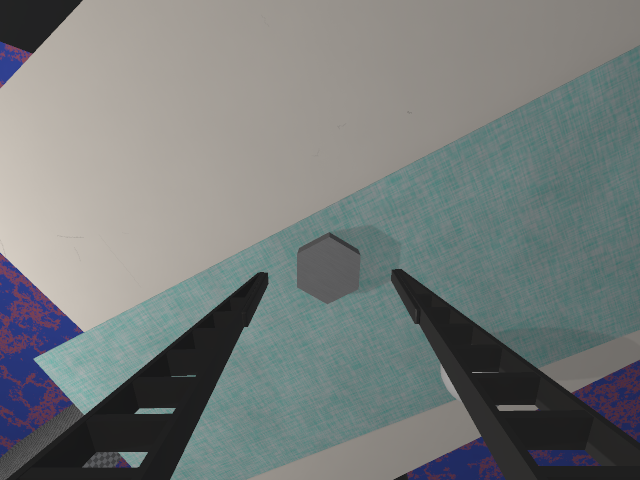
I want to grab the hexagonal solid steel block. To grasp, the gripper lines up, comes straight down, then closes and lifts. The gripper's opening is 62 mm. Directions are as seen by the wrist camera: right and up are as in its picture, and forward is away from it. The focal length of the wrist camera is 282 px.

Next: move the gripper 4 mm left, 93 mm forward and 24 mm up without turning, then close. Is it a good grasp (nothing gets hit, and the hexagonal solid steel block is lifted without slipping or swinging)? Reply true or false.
false

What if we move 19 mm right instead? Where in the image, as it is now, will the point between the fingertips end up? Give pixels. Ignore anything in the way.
(367, 276)

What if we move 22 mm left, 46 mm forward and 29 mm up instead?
(293, 224)

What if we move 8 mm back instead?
(329, 278)

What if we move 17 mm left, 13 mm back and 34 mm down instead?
(292, 353)

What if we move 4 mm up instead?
(329, 267)

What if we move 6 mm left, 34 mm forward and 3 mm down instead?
(317, 274)

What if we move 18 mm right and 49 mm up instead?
(365, 179)

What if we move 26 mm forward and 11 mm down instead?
(327, 289)
